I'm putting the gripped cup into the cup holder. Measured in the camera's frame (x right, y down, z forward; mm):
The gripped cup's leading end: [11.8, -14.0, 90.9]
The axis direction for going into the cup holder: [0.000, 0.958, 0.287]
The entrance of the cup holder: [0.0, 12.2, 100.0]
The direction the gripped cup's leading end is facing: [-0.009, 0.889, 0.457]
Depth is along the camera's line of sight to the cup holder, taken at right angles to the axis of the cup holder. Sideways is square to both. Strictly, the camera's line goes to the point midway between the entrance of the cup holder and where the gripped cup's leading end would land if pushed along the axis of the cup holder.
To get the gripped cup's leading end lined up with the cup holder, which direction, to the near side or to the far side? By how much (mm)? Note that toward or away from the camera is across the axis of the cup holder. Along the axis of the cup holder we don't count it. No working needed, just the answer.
0 mm

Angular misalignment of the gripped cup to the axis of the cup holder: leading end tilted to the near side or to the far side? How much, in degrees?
10° to the far side

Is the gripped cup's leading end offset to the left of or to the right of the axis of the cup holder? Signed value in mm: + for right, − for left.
+12

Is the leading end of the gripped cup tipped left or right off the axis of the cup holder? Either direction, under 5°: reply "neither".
neither
